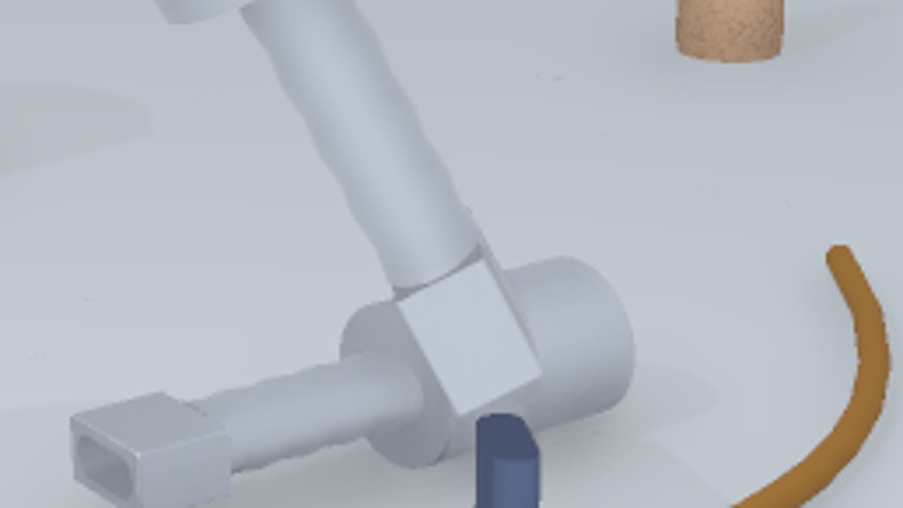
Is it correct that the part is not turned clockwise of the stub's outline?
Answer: No
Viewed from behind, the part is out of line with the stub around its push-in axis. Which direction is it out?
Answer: Clockwise
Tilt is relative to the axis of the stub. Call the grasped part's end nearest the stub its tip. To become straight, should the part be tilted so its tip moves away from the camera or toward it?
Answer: It should be tilted so its tip moves toward the camera.
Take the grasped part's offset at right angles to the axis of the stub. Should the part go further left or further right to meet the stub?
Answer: right
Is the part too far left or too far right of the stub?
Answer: left
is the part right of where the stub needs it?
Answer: no
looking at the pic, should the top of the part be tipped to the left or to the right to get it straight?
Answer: right
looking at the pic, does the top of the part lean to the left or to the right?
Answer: left
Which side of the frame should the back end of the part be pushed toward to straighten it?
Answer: Right
